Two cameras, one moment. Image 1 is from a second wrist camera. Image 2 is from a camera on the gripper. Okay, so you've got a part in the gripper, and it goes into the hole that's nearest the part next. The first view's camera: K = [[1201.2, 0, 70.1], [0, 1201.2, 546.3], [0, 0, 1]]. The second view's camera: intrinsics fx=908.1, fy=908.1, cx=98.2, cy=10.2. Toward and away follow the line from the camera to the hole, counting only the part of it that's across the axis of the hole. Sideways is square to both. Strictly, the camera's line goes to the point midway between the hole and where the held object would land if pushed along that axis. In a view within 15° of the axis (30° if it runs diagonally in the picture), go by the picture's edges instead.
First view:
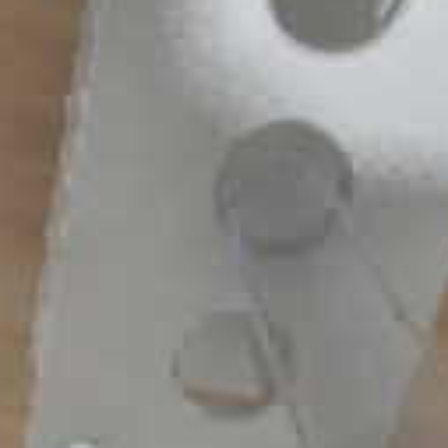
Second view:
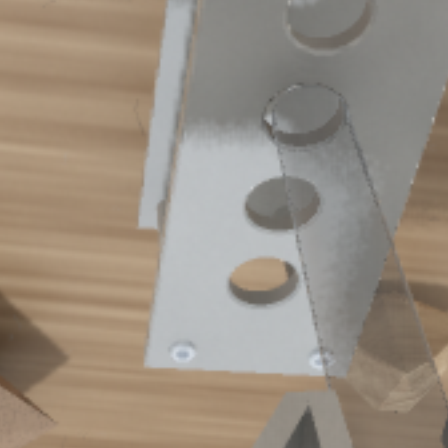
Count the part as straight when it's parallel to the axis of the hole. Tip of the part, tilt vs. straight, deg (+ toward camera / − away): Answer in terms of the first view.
3°
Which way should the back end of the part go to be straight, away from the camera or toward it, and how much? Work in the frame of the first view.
Toward the camera, 3 degrees.
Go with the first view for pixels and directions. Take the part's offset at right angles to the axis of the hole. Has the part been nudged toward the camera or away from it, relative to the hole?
Away from it
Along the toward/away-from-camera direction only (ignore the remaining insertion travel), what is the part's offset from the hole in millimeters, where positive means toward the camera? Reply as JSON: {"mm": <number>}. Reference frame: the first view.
{"mm": -1.8}
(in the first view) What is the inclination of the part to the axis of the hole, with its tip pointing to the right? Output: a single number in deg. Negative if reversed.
0
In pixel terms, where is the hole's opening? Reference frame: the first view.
(283, 190)
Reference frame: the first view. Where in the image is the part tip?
(282, 221)
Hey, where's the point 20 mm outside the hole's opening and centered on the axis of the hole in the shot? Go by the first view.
(326, 277)
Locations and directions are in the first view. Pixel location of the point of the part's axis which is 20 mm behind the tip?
(333, 329)
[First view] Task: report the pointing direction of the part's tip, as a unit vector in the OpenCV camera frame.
[-0.03, -0.59, 0.81]
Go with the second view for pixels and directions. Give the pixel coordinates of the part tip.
(308, 113)
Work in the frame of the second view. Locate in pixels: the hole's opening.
(304, 118)
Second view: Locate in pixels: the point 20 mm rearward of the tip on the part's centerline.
(337, 219)
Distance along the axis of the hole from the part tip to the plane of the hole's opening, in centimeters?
0.16 cm
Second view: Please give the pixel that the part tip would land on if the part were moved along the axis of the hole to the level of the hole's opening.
(306, 105)
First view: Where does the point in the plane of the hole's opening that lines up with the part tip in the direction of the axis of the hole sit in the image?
(279, 215)
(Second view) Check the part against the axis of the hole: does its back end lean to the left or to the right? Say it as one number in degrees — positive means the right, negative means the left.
-1
